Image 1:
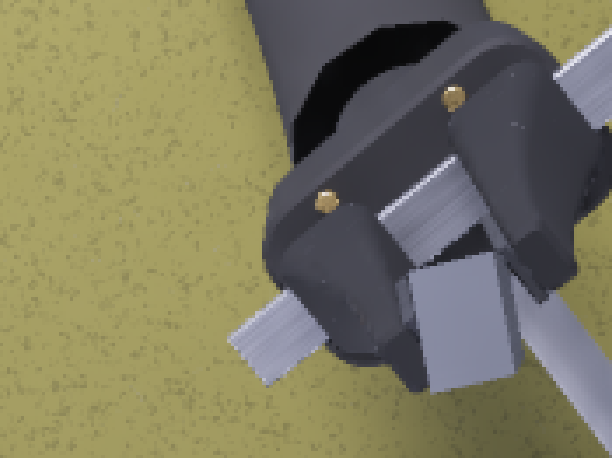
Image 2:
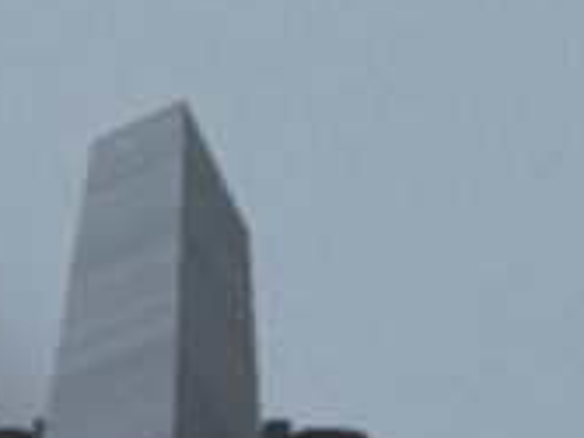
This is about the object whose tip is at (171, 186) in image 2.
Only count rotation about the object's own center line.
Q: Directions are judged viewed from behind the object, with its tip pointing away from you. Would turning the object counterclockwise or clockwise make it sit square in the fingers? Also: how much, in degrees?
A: Clockwise, 25.5 degrees
